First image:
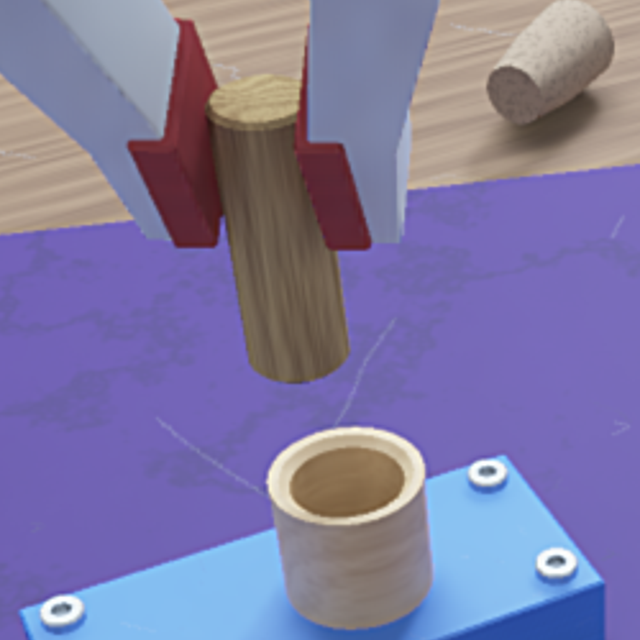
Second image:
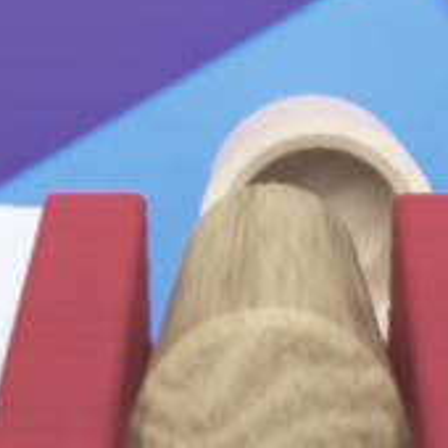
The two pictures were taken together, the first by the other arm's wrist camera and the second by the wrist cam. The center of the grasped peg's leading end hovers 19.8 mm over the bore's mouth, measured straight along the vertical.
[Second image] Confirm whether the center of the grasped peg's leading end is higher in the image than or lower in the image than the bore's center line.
Higher
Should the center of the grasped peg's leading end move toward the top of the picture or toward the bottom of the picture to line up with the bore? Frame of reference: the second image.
Down
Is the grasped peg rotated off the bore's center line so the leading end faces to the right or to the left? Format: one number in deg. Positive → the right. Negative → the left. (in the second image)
0
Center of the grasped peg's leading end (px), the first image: (300, 357)
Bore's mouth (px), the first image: (346, 474)
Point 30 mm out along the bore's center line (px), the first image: (324, 302)
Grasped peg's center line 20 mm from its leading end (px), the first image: (281, 233)
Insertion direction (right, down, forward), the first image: [0.00, 0.76, 0.65]
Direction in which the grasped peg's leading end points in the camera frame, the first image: [0.01, 0.76, 0.65]
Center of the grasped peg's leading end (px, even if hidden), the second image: (269, 274)
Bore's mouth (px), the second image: (319, 241)
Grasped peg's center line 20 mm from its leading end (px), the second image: (269, 346)
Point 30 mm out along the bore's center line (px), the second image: (337, 328)
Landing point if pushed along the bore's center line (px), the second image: (268, 225)
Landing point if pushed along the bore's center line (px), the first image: (315, 468)
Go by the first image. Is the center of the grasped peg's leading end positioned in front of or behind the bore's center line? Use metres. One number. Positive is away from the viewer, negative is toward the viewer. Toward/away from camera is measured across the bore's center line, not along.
0.003
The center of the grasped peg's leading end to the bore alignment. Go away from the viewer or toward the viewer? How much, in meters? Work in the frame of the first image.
0.003 m toward
